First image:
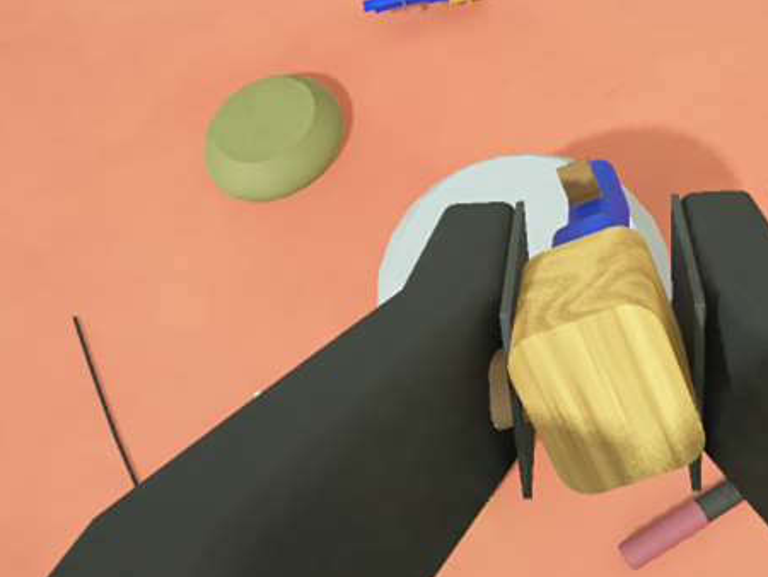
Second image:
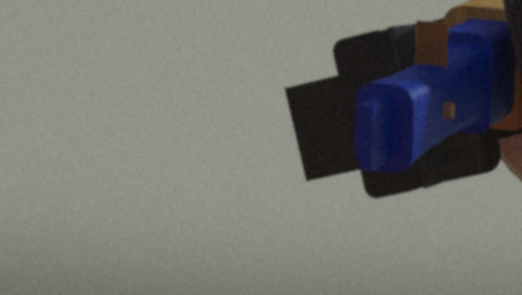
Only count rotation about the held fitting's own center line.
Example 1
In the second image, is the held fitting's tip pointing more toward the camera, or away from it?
toward
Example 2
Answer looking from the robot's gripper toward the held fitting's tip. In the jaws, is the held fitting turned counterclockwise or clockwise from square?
counterclockwise
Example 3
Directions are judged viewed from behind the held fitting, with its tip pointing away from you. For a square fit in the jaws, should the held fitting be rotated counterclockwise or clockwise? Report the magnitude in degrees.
18° clockwise
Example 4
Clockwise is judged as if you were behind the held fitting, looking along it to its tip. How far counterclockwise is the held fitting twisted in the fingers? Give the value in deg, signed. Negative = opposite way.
+18
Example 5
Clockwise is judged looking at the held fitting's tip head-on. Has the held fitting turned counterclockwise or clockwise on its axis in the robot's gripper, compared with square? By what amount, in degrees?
18° clockwise
